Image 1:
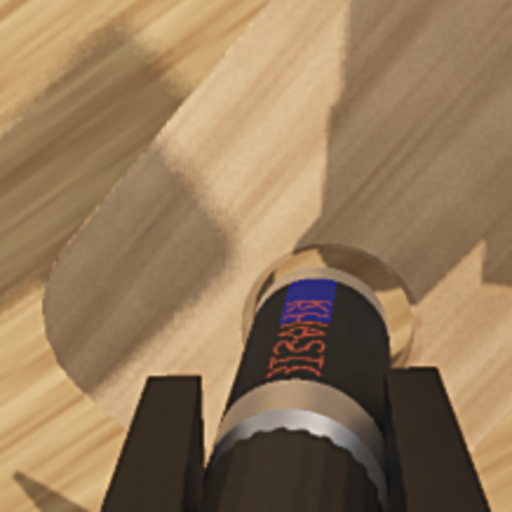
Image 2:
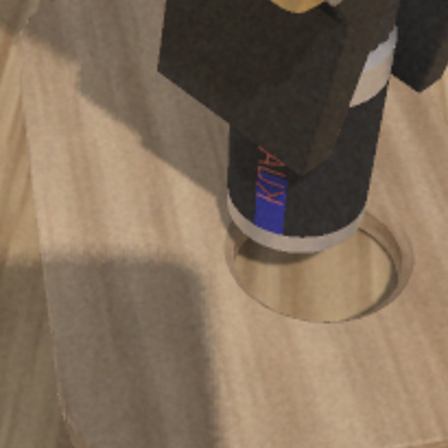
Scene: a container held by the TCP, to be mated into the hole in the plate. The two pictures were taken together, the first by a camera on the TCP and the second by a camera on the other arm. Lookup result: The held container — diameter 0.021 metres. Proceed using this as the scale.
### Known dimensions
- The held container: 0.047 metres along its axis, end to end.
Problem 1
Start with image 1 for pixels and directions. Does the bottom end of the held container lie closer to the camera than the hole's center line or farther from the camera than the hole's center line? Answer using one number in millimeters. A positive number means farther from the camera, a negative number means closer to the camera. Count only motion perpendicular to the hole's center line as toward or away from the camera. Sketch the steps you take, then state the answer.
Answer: Image 1: leading end at (322,325), hole at (331,332)
Image 2: leading end at (295,211), hole at (319,249)
Let g be the gap along the axis, d the offset away from image 1's camera, and s the offset to the right in image 1
s ≈ -1.5 mm
In image 1 it looks -0.8 mm out along the axis: 0.54 g + 0.84 d + 0.01 s = -0.8
In image 2 it looks 5.2 mm out along the axis: 0.7 g - 0.45 d + 0.56 s = 5.2
Solving: g = 5.7 mm, d = -4.6 mm
So: -4.6
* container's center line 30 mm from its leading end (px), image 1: (297,478)
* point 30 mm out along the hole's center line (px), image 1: (310,476)
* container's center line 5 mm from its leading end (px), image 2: (297,187)
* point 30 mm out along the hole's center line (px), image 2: (340,92)
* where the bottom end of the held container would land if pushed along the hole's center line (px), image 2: (292,238)
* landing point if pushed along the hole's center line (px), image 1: (326,304)
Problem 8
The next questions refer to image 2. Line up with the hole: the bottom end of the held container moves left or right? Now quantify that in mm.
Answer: right, 4.4 mm
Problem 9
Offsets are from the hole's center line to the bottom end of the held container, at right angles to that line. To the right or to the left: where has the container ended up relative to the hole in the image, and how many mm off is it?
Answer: To the left, 4.4 mm
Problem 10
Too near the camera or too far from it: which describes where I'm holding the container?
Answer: Too far from it.
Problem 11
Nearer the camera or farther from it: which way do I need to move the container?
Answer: Nearer the camera.
